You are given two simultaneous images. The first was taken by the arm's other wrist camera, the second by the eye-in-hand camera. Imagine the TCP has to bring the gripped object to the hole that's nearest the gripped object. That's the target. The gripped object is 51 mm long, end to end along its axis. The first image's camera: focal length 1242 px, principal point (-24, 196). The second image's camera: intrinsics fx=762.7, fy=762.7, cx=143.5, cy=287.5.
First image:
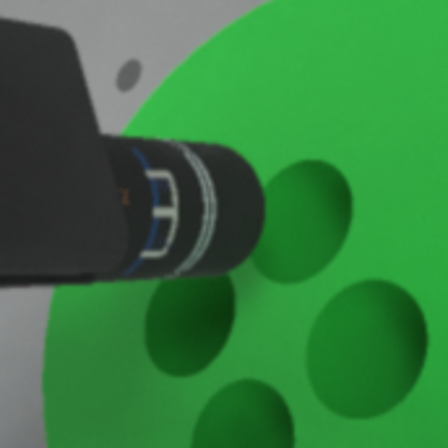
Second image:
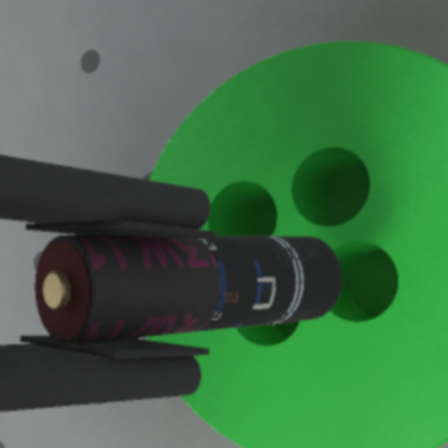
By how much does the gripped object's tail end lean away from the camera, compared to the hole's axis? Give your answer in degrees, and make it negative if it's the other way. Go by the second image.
20.4
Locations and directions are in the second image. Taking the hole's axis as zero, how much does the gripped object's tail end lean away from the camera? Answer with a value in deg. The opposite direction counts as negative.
20.4
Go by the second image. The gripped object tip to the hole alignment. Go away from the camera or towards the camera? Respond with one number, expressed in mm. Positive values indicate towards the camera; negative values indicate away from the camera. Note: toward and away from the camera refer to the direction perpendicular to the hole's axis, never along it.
4.0
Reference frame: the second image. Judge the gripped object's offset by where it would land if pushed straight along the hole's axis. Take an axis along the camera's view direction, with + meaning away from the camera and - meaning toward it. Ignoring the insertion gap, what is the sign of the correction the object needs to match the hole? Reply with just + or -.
-
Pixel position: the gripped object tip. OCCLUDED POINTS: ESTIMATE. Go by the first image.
(208, 209)
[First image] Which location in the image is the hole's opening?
(297, 221)
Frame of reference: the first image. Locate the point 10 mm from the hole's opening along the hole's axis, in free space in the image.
(241, 193)
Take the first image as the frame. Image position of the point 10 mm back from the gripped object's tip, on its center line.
(155, 208)
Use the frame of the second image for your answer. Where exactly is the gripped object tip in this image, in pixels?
(308, 278)
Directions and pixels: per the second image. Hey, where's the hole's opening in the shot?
(356, 281)
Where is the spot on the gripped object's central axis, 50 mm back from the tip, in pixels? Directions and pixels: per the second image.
(61, 290)
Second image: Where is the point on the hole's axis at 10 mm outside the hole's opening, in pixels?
(341, 280)
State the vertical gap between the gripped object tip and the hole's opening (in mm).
15.9 mm
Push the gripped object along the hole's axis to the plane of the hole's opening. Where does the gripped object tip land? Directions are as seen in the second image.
(335, 280)
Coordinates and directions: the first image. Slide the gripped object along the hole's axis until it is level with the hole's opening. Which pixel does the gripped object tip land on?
(302, 252)
